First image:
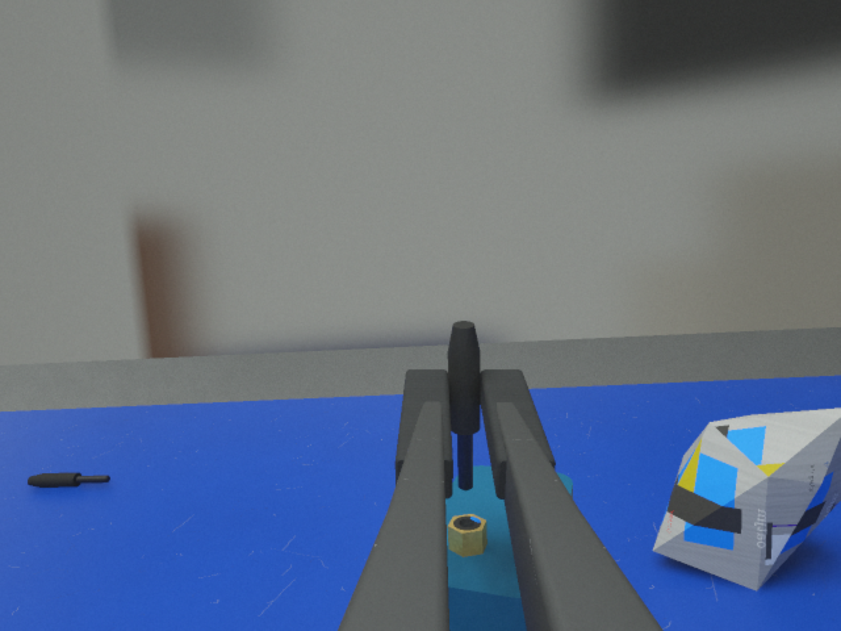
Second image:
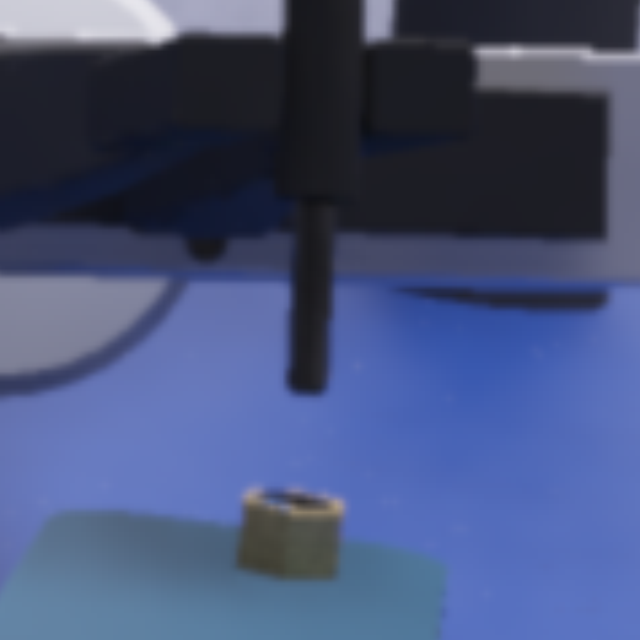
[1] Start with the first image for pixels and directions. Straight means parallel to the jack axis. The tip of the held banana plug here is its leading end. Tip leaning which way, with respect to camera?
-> Away from the camera.
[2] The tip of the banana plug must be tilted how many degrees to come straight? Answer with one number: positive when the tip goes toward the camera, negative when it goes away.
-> +12.1°
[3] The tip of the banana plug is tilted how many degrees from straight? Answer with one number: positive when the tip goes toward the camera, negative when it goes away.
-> -12.1°
